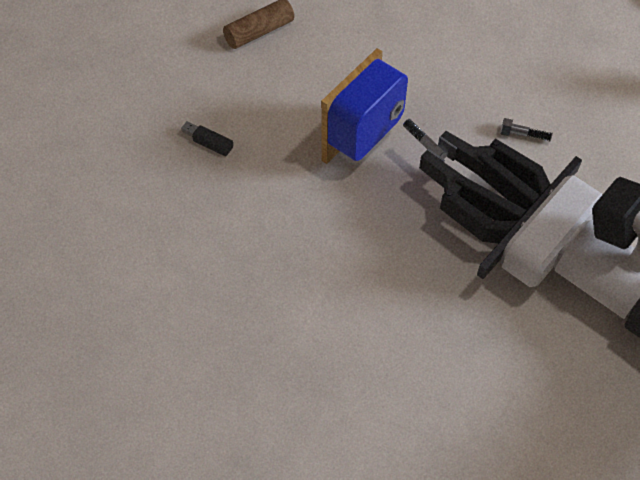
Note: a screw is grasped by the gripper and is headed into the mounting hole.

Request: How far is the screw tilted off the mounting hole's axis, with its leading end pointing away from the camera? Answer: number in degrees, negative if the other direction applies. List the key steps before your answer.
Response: If it were straight, the screw would be seen about 71° from end-on
It's seen about 70° from end-on
Its rear end leans 71 - 70 = 1° nearer to the camera, so its leading end points further from the camera
=> 1

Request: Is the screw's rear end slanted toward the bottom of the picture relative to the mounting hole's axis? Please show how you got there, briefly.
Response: Leading end at [406, 122]
30 mm back along its center line: [433, 148]
If it were straight, that would be at [439, 142]
The difference has a component of 7.9 px toward the bottom of the picture
At about 1.37 px/mm, that's 7.9 / 1.37 = 5.8 mm
Its rear end leans asin(5.8 / 30) = 11° that way, so its leading end points toward the top of the picture
=> yes
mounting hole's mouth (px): [397, 110]
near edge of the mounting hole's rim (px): [395, 109]
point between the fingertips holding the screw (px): [432, 149]
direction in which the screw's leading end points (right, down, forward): [-0.65, -0.69, 0.32]
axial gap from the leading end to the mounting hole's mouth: 11.1 mm
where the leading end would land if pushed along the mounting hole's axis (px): [394, 114]
